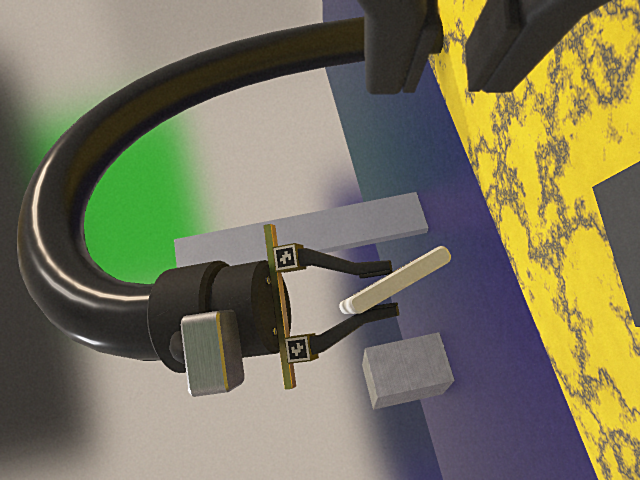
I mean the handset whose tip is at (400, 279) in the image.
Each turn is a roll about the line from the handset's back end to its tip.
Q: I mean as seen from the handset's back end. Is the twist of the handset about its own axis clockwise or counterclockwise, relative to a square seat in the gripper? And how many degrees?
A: clockwise, 22°
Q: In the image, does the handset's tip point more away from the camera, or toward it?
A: toward
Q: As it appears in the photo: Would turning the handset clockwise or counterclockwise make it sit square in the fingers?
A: clockwise
